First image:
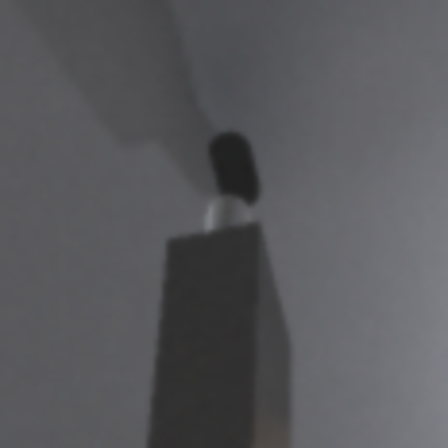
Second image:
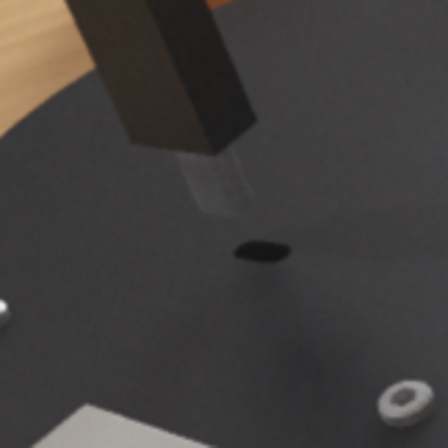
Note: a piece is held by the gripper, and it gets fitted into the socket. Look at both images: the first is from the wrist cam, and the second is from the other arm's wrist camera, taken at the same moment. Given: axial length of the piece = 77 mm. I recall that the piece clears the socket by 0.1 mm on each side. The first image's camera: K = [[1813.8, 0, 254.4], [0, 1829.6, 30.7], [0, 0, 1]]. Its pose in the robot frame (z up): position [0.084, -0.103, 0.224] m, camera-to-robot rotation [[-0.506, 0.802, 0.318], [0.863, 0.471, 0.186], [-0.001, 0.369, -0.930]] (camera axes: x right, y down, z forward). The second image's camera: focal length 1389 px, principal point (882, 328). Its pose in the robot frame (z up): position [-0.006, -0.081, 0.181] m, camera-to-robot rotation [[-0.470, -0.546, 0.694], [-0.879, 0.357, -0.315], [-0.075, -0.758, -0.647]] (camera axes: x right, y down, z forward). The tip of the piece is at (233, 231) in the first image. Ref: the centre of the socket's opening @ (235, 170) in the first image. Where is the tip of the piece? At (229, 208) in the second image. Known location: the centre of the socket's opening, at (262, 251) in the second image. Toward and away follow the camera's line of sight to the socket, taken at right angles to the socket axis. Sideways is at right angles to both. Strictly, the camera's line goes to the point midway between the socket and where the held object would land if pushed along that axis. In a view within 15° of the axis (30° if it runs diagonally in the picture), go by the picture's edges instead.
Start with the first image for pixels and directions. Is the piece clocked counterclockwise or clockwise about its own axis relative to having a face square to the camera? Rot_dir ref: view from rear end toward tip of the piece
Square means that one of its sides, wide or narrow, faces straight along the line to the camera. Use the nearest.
Counterclockwise
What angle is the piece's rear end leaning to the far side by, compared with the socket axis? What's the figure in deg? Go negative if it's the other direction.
0
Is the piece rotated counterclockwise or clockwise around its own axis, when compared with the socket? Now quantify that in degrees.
0 degrees
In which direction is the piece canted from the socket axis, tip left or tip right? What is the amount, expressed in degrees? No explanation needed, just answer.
1 degree right
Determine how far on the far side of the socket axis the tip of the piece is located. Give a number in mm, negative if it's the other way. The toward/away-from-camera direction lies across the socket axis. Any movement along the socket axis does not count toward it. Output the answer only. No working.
2.9
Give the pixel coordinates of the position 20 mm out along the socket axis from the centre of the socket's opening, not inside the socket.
(231, 294)
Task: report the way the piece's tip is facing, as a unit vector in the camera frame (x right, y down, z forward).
[0.01, -0.37, 0.93]
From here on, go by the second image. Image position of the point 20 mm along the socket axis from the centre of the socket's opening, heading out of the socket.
(192, 97)
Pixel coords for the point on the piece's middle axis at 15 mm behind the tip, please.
(176, 90)
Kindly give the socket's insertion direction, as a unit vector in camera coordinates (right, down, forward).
[0.08, 0.76, 0.65]
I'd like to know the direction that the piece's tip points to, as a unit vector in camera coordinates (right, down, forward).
[0.07, 0.77, 0.64]
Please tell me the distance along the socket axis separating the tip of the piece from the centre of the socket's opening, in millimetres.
5.1
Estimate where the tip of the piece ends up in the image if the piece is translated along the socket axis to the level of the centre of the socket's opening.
(246, 244)
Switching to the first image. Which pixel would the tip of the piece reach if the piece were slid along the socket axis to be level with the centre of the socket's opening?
(234, 202)
